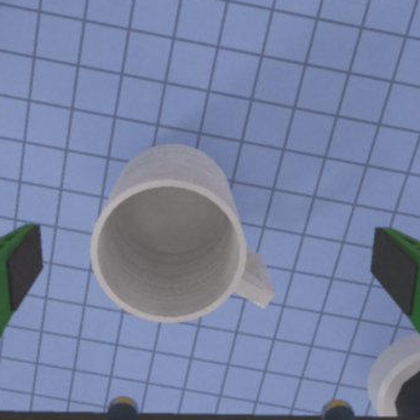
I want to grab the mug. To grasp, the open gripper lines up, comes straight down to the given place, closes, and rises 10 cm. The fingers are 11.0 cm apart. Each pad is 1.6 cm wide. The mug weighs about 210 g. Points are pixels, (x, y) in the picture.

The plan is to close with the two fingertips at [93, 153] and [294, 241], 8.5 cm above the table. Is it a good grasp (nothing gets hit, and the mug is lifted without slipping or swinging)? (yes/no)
no
